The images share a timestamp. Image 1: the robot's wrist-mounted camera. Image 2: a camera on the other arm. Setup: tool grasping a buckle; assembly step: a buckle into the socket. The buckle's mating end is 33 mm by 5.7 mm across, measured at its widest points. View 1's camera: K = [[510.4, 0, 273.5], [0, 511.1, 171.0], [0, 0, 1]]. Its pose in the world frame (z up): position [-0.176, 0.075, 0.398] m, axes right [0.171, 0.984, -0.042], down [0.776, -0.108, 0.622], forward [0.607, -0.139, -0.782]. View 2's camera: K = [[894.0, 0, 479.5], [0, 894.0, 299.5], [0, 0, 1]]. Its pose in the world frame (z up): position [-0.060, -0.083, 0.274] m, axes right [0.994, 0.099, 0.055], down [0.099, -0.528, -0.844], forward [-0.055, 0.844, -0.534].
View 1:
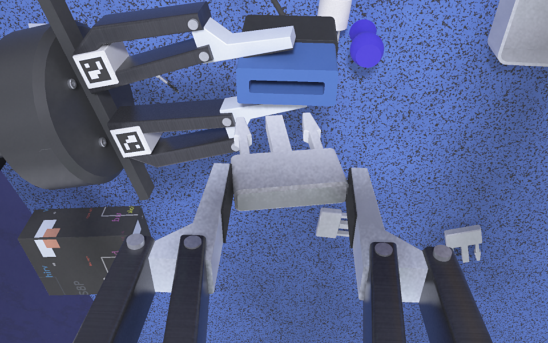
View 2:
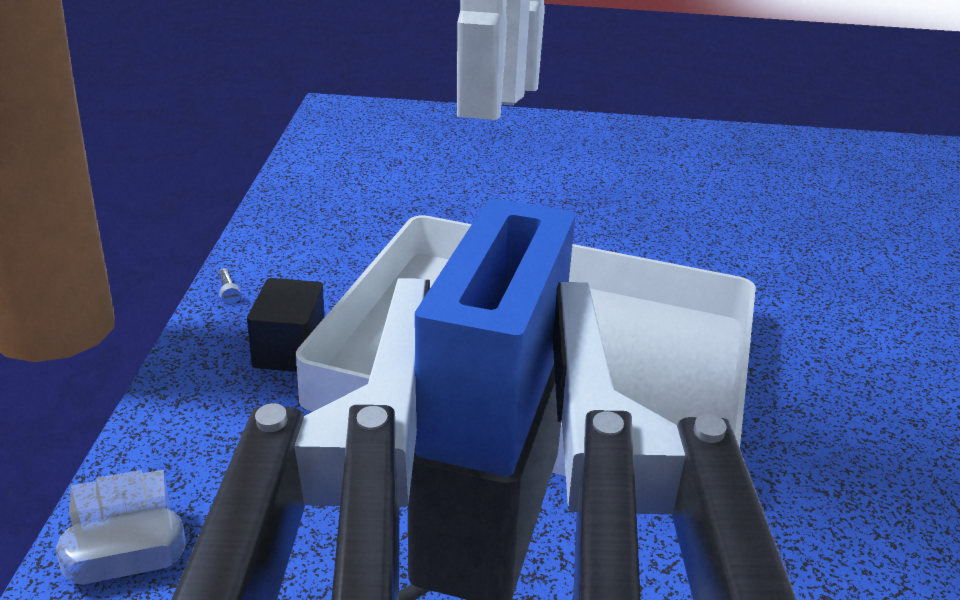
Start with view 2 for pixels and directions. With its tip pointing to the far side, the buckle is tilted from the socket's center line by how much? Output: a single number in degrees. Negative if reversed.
-10

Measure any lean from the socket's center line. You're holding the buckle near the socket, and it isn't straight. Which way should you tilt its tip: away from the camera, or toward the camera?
away

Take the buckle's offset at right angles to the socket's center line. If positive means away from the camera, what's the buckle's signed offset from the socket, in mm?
-4.2 mm

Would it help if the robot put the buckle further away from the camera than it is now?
Yes
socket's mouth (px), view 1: (286, 87)
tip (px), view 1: (273, 121)
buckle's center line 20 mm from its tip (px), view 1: (280, 148)
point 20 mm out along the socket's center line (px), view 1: (285, 110)
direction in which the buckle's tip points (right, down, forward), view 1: [-0.12, -0.57, 0.81]
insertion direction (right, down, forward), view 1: [0.05, -0.61, 0.79]
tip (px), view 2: (501, 101)
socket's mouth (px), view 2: (503, 258)
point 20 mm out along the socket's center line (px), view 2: (509, 151)
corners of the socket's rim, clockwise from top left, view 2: (509, 214), (542, 219), (496, 310), (457, 303)
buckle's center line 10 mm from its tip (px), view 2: (504, 33)
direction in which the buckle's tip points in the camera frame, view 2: [-0.04, 0.92, 0.38]
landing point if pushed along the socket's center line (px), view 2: (492, 269)
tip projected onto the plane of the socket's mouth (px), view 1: (276, 85)

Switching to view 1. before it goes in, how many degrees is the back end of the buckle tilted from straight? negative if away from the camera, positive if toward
+3°

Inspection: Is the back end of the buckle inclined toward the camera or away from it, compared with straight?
The back end is inclined 3° toward the camera.

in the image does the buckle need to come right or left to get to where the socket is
right
